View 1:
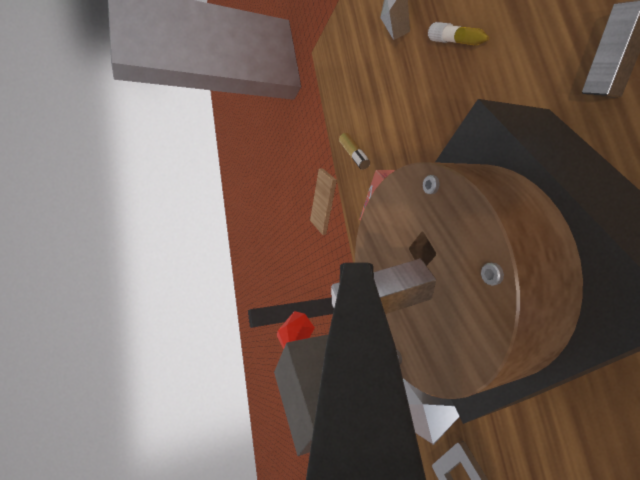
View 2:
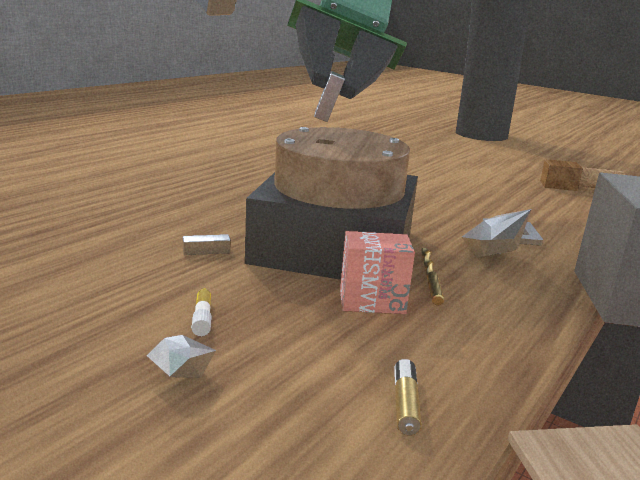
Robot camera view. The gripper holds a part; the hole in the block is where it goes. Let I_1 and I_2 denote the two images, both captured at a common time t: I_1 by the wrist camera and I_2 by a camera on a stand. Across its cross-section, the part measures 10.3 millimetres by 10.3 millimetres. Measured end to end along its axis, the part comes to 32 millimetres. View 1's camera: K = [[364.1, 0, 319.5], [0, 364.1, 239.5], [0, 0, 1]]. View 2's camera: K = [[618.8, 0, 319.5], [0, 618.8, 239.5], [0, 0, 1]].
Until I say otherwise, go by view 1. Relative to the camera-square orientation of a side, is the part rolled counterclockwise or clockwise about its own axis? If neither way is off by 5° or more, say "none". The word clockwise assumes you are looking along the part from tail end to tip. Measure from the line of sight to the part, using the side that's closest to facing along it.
counterclockwise

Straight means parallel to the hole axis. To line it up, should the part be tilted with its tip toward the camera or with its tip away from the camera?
Tilt it 15° with its tip away from the camera.

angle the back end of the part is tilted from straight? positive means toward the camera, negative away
-15°

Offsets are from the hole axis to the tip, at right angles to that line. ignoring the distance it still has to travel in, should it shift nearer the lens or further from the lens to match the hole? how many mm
further from the lens, 15 mm

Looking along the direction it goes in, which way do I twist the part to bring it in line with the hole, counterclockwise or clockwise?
Twist it 12° clockwise.

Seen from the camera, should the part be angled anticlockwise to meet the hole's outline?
No

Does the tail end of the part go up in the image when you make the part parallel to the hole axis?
yes

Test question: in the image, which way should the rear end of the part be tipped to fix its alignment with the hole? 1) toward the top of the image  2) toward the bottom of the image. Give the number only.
1
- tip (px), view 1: (427, 278)
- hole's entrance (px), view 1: (421, 251)
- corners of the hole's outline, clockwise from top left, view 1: (422, 230), (437, 254), (421, 271), (408, 248)
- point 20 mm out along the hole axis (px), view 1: (378, 255)
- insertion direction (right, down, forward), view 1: [0.90, -0.06, 0.43]
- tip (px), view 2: (320, 118)
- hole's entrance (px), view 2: (325, 141)
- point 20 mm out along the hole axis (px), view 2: (327, 112)
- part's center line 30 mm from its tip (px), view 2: (336, 77)
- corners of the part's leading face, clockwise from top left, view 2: (314, 114), (326, 118), (326, 122), (314, 117)
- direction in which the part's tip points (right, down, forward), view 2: [-0.37, 0.83, 0.42]
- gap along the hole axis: 12 mm
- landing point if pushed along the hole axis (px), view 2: (319, 135)
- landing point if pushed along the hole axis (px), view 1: (454, 274)

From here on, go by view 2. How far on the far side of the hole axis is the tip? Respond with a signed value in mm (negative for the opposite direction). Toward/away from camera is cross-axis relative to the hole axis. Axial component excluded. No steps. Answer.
17

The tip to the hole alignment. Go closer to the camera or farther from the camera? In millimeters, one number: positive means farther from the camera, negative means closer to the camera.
-17
